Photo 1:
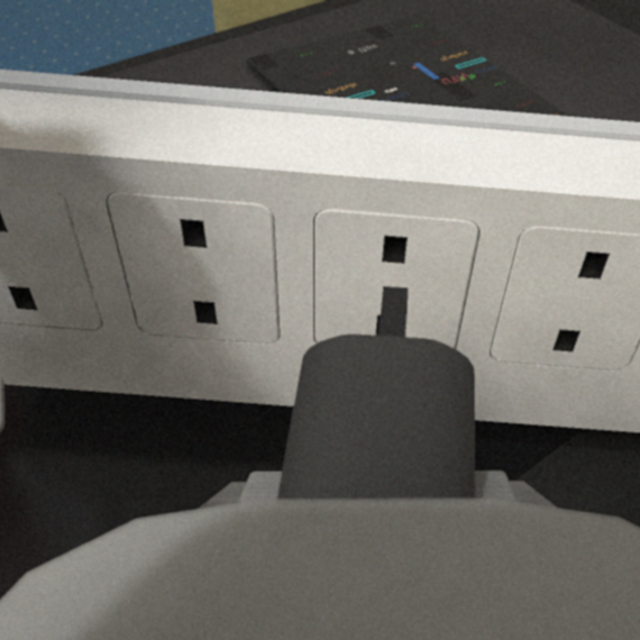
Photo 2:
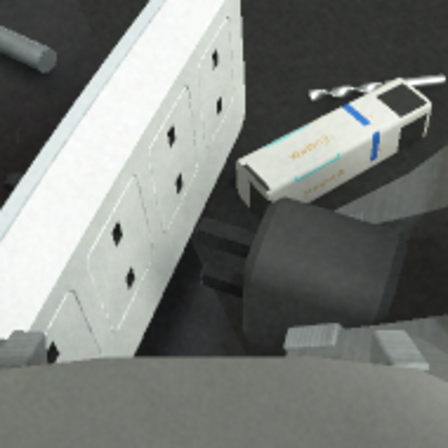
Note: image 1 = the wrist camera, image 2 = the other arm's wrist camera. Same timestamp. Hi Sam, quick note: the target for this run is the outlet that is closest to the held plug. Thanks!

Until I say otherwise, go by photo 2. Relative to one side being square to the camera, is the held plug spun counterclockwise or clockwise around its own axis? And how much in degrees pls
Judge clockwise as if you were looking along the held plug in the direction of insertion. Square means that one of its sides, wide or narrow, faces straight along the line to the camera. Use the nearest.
clockwise, 29°

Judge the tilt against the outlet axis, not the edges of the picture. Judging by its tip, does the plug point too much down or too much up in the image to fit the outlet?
up

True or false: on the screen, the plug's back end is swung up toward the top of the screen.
False

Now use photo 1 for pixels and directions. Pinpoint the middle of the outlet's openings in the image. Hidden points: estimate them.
(390, 290)

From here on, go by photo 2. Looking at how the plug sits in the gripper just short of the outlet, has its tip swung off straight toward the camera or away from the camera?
Its tip has swung 3° toward the camera.

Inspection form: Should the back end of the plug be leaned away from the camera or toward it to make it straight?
The back end should be leaned 3° toward the camera.

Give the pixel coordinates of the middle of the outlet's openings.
(124, 257)

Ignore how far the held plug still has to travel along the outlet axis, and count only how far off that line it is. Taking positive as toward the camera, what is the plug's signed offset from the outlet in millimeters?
+9.2 mm

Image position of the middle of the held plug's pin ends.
(201, 252)

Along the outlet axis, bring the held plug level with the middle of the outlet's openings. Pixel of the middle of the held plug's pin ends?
(118, 230)

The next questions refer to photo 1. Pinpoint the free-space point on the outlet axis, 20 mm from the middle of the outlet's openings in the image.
(386, 363)

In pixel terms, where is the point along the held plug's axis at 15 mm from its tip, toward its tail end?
(388, 412)

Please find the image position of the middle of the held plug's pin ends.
(394, 340)

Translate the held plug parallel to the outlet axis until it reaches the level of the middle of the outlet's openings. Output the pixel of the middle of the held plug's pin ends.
(399, 248)

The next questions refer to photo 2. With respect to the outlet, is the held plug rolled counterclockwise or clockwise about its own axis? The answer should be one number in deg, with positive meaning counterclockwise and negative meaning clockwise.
4

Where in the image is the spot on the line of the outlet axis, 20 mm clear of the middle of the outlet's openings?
(189, 275)
